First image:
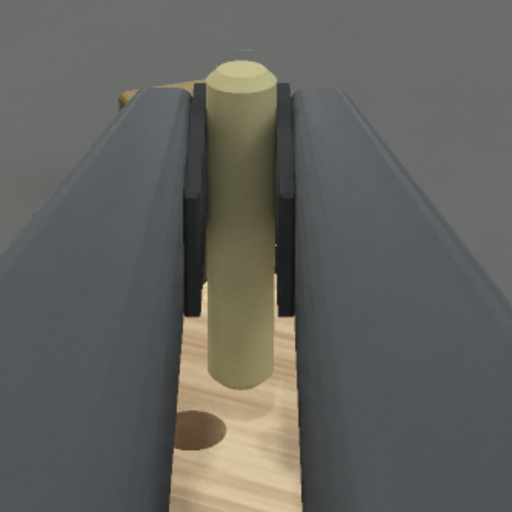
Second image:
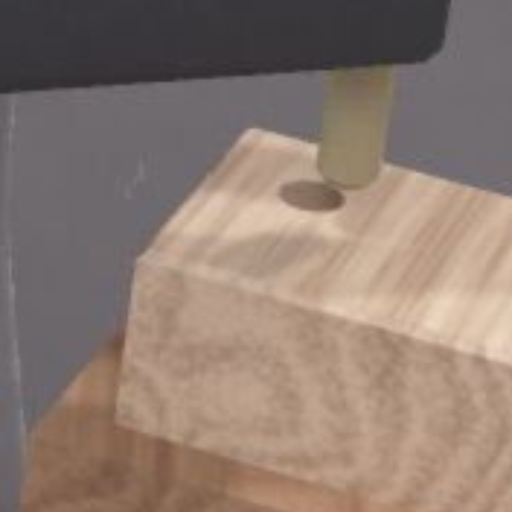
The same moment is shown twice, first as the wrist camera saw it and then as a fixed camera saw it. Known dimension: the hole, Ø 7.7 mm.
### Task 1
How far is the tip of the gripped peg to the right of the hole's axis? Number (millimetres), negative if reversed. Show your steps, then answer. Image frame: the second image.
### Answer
Leading end at (346, 179), hole at (311, 196)
Gap along the axis ≈ 5.0 mm
Pushed straight in, it lands at (340, 220)
Its miss has a component of 31.6 px to the right
Scale that way ≈ 8.87 px/mm
Offset = 31.6 / 8.87 = 3.6 mm
Answer: 3.6

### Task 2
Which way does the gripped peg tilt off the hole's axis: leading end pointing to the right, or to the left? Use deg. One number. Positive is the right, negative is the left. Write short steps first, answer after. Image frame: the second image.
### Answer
Leading end at (346, 179)
10 mm back along its center line: (358, 98)
If it were straight, that would be at (358, 98)
The difference has a component of 0.0 px to the right
At about 9.01 px/mm, that's 0.0 / 9.01 = 0.0 mm
Its tail end leans asin(0.0 / 10) = 0° that way
Answer: 0

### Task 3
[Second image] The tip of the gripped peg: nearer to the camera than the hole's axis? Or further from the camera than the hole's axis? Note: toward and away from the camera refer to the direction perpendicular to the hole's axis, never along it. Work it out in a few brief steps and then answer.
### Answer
The second image: leading end at (346, 179), hole at (311, 196)
The first image: leading end at (240, 378), hole at (191, 430)
Let g be the gap along the axis, d the offset away from the second image's camera, and s the offset to the right in the second image
s ≈ 3.6 mm
In the second image it looks 2.4 mm out along the axis: 0.9 g + 0.44 d = 2.4
In the first image it looks 5.5 mm across the axis (right is positive): -0.98 d + 0.21 s = 5.5
Solving: g = 5.0 mm, d = -4.8 mm
Answer: nearer
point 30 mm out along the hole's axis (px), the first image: (189, 183)
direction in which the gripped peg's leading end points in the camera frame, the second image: [-0.13, 0.94, 0.31]
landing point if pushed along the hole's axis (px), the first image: (240, 416)
